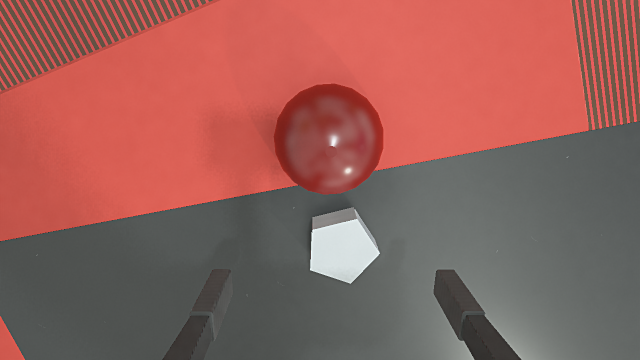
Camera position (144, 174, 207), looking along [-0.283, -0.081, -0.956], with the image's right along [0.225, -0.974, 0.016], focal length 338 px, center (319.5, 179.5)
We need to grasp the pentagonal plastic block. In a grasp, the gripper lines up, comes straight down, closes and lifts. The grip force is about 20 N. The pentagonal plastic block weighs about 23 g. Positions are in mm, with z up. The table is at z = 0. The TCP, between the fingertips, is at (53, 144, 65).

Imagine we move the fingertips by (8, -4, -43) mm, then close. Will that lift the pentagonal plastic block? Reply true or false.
false

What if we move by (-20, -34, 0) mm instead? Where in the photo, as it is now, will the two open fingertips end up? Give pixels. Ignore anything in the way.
(293, 328) and (484, 327)

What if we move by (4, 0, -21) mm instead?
(242, 252) and (423, 252)

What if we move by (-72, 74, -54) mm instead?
(126, 304) and (271, 304)

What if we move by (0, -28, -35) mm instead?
(292, 255) and (458, 255)

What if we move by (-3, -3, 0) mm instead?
(236, 287) and (437, 287)

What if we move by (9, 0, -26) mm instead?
(245, 240) and (423, 240)

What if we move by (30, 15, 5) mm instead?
(205, 223) and (427, 223)
